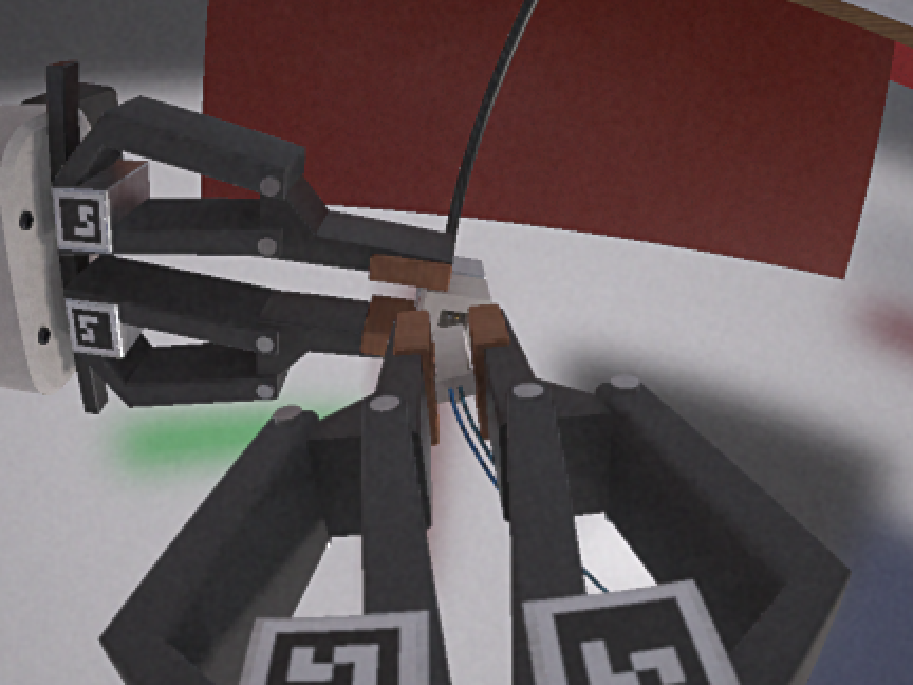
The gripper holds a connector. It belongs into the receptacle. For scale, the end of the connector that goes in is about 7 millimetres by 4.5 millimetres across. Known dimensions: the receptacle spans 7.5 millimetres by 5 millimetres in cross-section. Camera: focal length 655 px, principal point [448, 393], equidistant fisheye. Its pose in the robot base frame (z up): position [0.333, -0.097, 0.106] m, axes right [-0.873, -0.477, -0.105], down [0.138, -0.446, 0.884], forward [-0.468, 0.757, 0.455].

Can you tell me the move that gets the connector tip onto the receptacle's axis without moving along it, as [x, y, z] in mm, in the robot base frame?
[-0.9, -0.6, -1.0]
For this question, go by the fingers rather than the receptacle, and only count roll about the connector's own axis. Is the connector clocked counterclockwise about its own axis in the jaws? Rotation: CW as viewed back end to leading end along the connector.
yes
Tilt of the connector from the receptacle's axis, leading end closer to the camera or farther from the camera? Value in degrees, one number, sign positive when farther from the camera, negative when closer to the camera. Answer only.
8
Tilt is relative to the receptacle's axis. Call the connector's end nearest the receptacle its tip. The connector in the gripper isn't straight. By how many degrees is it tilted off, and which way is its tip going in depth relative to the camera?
8°, tip away from the camera
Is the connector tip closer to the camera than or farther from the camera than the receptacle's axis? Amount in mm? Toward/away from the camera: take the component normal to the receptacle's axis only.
farther, 0.7 mm
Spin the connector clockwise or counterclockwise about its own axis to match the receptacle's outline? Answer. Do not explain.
clockwise
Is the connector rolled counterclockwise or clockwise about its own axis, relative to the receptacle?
counterclockwise
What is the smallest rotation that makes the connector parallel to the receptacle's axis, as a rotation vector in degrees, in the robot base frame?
[-7, -4, -3]
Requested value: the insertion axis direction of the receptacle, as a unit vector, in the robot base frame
[-0.41, 0.90, -0.14]
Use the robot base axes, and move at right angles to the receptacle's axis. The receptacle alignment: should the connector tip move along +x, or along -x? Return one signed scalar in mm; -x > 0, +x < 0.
0.9
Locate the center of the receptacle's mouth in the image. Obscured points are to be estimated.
[454, 320]
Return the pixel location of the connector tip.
[450, 335]
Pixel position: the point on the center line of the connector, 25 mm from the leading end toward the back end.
[454, 381]
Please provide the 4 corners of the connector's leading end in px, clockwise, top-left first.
[434, 330], [462, 323], [466, 340], [438, 346]
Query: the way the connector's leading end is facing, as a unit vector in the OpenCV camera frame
[-0.03, -0.46, 0.89]
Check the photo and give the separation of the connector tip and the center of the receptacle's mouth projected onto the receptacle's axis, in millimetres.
5.6 mm
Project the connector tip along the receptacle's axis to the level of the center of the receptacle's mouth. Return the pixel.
[449, 323]
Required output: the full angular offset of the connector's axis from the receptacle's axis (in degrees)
8°
